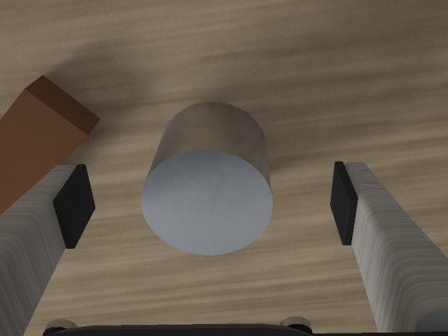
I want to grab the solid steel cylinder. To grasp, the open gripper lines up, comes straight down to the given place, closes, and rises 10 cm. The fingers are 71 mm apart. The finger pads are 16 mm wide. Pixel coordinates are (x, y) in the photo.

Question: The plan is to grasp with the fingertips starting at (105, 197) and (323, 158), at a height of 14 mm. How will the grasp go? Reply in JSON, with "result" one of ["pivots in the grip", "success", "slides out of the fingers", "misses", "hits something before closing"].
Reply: {"result": "success"}
